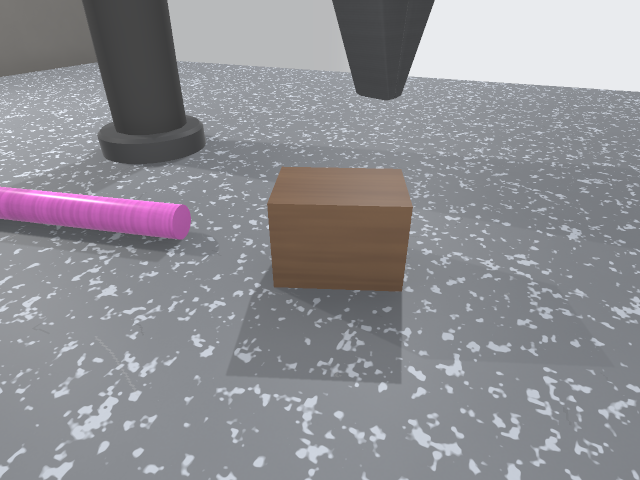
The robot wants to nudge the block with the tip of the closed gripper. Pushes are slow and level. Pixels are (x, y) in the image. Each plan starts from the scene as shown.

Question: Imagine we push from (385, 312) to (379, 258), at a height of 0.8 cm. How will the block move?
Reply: It slides, and turns counterclockwise by about 45° (seen from above).

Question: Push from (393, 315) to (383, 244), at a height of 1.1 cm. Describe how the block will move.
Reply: It slides, and turns counterclockwise by about 50° (seen from above).

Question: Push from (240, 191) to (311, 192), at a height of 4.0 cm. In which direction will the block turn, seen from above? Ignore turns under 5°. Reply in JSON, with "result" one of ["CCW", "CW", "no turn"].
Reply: {"result": "no turn"}
